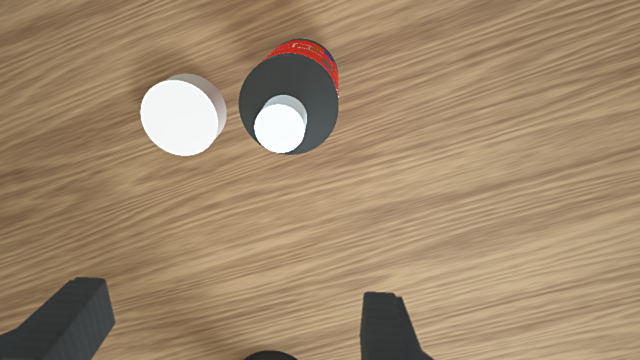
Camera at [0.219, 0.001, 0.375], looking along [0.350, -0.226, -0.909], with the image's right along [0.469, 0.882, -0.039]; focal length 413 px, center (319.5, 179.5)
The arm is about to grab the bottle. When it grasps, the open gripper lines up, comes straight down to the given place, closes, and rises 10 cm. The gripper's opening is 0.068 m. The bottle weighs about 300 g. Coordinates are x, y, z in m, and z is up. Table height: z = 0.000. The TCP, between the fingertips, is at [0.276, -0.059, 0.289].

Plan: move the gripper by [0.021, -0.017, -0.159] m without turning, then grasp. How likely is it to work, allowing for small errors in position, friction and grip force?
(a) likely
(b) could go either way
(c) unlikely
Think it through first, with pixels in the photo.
Open fingertips: [233, 166] and [337, 171]
Their height above the table: 0.130 m
Way in: clear.
Between the pads: nothing. They close 0.014 m to the side of it.
Answer: c

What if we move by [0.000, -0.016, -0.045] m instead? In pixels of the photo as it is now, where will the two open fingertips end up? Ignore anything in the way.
[137, 235] and [316, 244]
